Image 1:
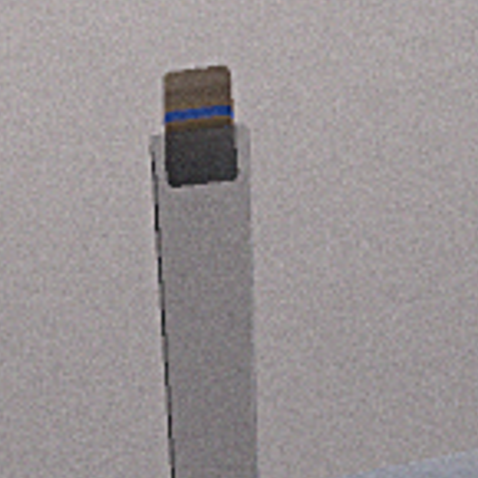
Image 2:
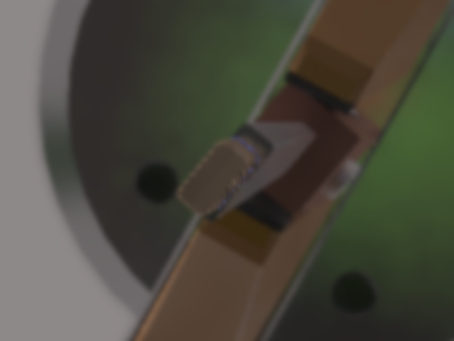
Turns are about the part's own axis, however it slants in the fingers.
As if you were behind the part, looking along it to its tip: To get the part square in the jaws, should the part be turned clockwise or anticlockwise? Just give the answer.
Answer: Clockwise

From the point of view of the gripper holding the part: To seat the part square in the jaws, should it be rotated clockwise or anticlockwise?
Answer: Clockwise

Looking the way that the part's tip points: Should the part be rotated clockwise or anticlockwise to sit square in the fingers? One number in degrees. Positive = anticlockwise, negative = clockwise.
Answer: -10

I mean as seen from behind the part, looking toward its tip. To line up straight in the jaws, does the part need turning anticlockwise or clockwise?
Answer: Clockwise

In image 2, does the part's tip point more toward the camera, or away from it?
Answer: Toward
